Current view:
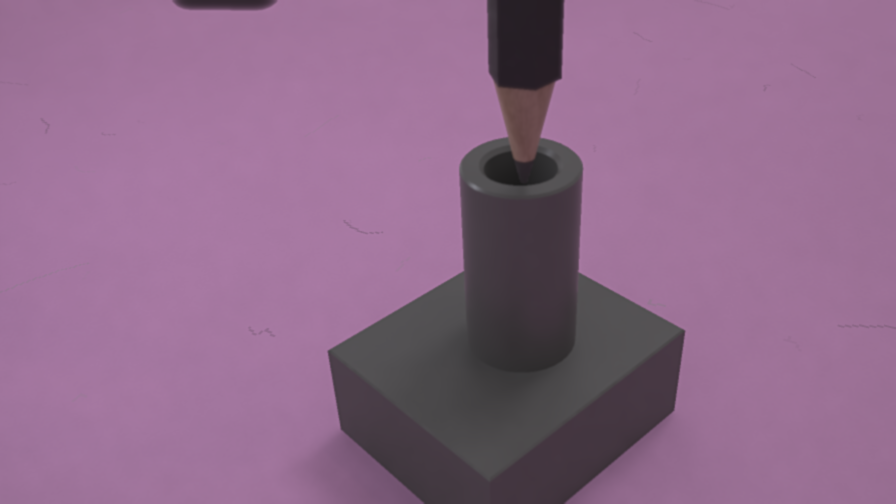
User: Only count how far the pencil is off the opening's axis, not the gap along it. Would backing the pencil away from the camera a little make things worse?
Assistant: No
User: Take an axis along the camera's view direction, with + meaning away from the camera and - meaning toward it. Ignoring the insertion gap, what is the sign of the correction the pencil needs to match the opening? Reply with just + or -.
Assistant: +
